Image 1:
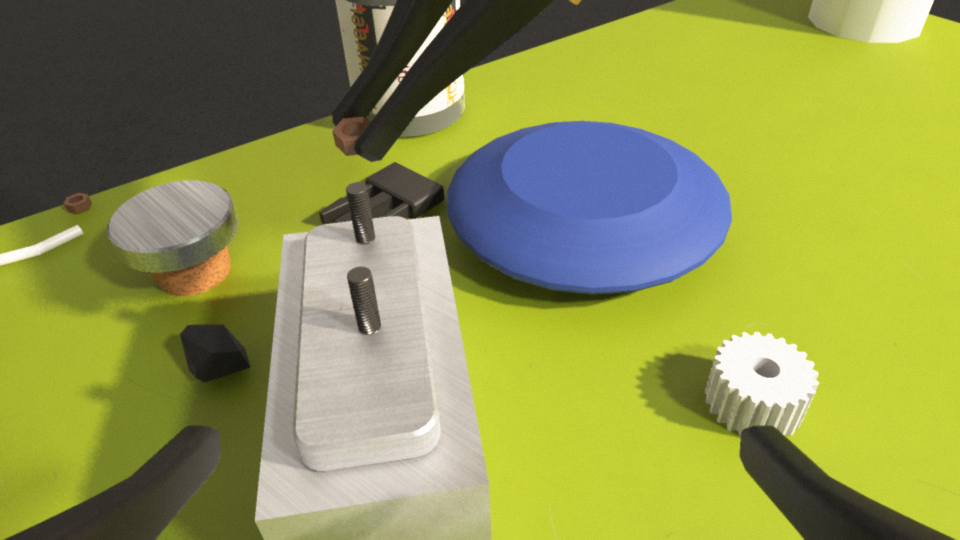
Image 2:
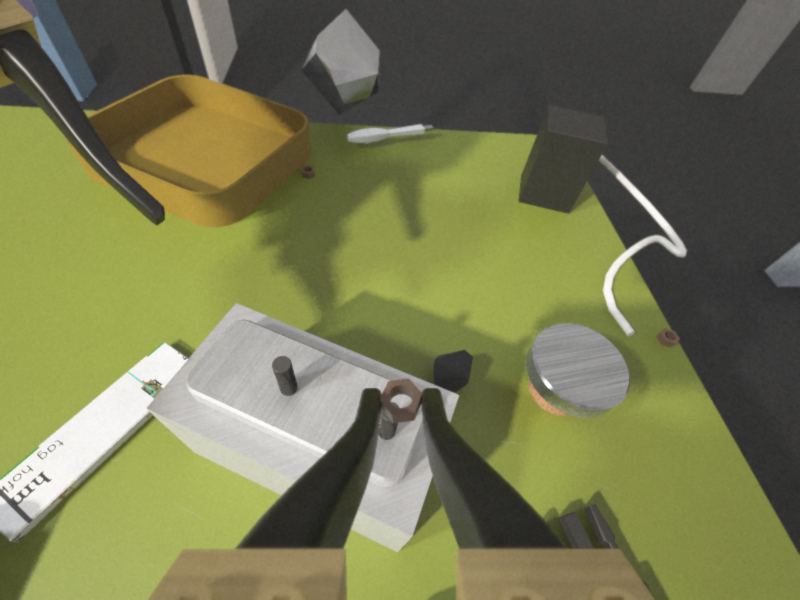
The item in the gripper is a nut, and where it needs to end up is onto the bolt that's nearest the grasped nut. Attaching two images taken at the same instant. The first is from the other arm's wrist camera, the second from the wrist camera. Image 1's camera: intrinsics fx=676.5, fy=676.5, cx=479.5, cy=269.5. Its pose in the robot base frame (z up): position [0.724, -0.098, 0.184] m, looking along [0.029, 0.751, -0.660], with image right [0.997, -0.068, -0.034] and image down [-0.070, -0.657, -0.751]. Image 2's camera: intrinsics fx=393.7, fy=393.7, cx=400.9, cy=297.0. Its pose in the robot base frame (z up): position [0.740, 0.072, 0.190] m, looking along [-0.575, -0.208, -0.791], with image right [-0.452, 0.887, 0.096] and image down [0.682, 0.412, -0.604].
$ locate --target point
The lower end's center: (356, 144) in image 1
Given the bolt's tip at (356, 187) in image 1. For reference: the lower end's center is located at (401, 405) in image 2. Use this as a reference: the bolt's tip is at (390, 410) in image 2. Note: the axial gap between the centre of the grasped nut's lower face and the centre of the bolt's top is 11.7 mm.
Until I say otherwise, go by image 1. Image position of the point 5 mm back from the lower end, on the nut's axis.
(353, 129)
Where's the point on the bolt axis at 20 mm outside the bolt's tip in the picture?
(344, 122)
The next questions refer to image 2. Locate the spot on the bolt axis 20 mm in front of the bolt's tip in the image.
(396, 381)
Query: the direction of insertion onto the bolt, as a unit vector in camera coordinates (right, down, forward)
[-0.10, 0.60, 0.79]
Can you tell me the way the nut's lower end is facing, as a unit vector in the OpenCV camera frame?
[0.03, 0.65, 0.76]
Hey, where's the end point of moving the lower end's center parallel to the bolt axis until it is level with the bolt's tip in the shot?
(397, 421)
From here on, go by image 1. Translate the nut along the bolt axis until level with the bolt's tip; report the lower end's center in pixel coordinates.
(362, 180)
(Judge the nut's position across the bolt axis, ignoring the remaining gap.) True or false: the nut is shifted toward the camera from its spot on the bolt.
False
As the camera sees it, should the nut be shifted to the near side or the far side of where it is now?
the near side
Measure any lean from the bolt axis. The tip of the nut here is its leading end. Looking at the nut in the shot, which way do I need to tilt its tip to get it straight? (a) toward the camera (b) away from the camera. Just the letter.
a
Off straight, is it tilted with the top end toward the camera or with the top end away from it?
Top toward
